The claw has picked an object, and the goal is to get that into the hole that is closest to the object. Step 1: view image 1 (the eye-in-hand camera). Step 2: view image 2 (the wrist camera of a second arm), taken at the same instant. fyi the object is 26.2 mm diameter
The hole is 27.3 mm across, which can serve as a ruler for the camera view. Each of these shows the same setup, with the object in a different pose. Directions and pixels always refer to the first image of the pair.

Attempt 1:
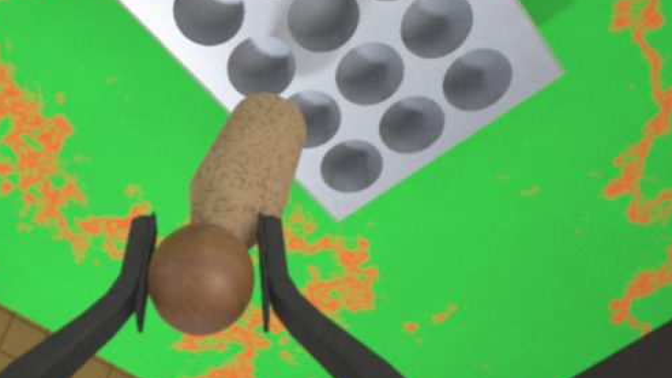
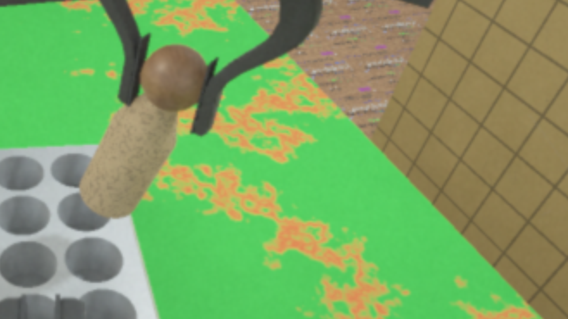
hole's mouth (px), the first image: [261, 68]
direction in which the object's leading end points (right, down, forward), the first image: [0.28, -0.43, 0.86]

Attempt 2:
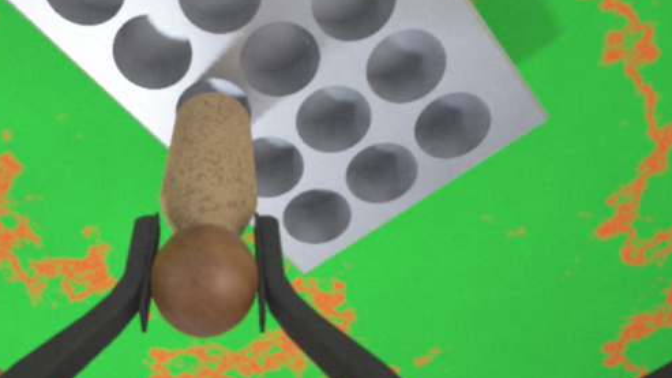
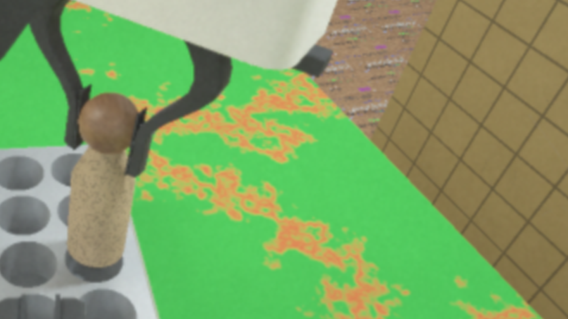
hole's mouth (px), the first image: [213, 113]
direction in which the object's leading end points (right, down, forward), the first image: [0.00, -0.44, 0.90]

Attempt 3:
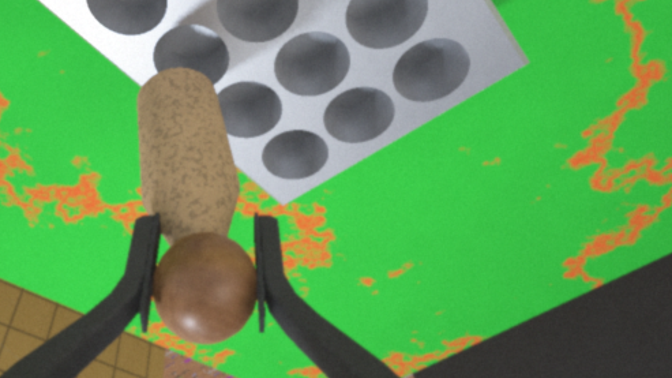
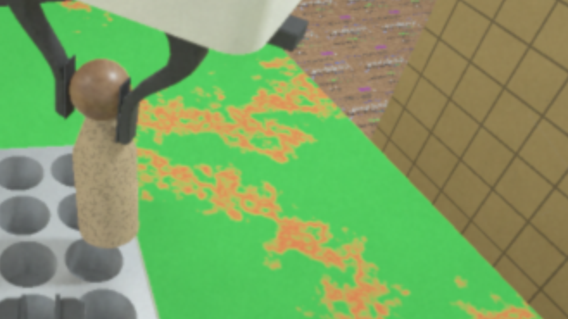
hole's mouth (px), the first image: [191, 59]
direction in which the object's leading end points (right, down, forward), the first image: [-0.17, -0.60, 0.78]

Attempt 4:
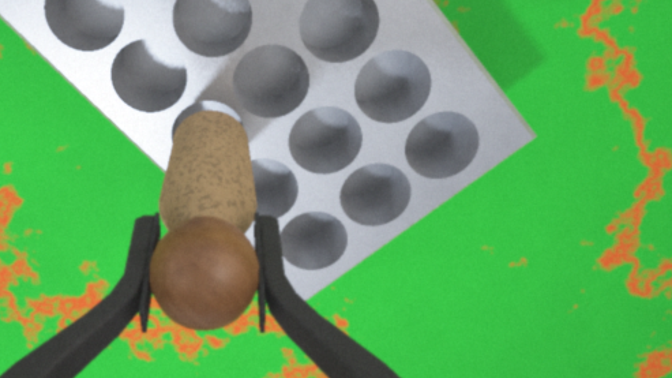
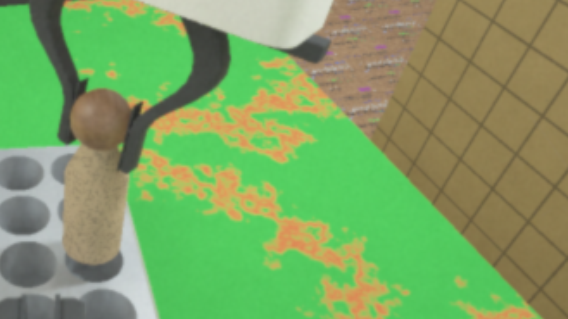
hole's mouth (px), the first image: [208, 136]
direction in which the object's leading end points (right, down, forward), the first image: [-0.01, -0.32, 0.95]
